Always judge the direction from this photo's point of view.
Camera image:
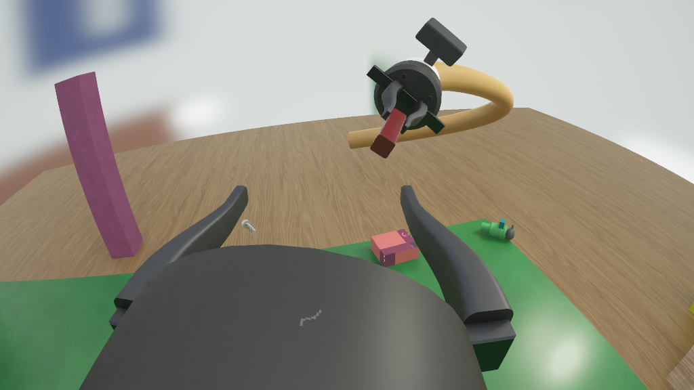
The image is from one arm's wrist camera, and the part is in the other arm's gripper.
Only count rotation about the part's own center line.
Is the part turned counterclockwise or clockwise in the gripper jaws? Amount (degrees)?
Counterclockwise, 8 deg

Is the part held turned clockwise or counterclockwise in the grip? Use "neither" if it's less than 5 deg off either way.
Counterclockwise
